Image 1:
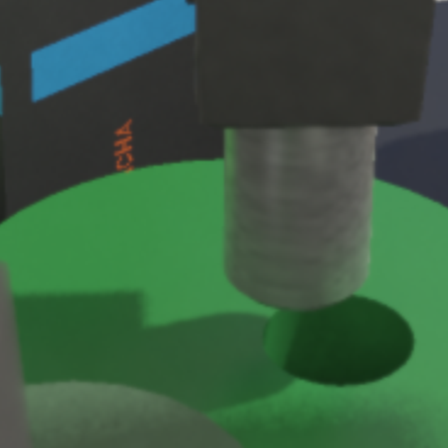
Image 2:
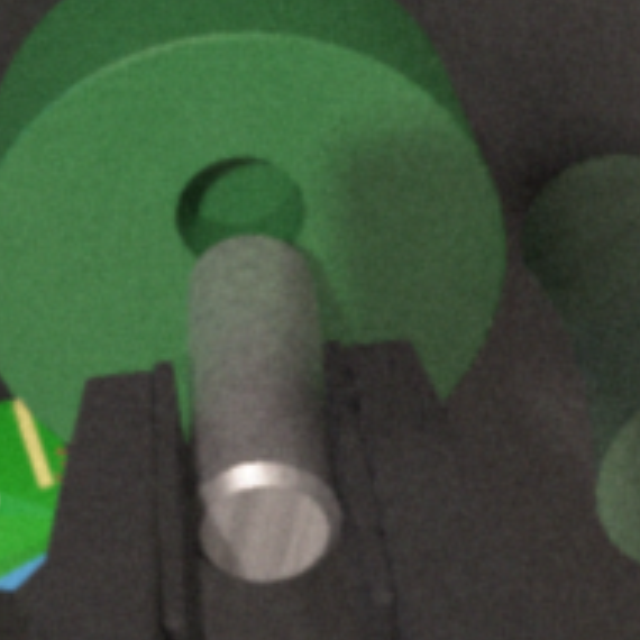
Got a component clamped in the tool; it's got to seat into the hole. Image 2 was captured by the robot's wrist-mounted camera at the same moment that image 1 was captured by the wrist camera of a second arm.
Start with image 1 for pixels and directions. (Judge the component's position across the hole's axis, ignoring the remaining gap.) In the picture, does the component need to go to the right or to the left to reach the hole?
It needs to go to the right.

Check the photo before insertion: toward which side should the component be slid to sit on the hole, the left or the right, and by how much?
The right, 3.9 mm

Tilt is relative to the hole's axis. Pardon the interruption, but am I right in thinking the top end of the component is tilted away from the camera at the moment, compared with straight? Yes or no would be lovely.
Yes

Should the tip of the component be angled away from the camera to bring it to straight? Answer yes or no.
yes

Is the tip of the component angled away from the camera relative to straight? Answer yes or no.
no
